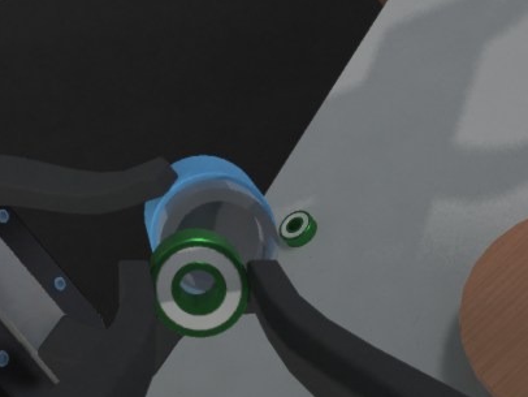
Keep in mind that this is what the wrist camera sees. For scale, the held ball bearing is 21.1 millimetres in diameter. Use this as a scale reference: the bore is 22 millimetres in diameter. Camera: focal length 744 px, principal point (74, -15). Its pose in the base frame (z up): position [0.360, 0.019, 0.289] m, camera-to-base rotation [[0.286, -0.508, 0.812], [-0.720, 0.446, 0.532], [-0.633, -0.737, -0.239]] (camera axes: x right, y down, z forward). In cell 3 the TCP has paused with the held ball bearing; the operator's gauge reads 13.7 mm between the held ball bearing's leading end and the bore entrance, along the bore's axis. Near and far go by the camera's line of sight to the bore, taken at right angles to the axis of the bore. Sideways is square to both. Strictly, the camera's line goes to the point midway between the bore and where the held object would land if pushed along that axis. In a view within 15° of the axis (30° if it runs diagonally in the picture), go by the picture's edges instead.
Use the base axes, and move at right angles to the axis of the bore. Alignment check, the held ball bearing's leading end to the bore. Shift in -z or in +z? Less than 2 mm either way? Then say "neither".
-z
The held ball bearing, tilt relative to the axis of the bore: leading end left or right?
right
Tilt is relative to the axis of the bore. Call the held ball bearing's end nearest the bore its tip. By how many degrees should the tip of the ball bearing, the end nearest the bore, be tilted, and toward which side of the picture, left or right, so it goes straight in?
3° to the left
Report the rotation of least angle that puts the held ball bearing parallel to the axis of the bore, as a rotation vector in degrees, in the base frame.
[2, -2, 3]
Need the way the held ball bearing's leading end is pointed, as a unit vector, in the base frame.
[0.85, 0.47, -0.26]
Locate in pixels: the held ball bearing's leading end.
(195, 276)
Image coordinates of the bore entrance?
(219, 247)
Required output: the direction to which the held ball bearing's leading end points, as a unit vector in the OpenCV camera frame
[0.07, -0.03, 1.00]
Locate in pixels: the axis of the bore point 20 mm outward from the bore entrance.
(237, 283)
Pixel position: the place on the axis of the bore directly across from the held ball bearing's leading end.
(231, 271)
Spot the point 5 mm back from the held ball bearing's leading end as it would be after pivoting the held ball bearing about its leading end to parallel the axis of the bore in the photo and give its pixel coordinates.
(199, 285)
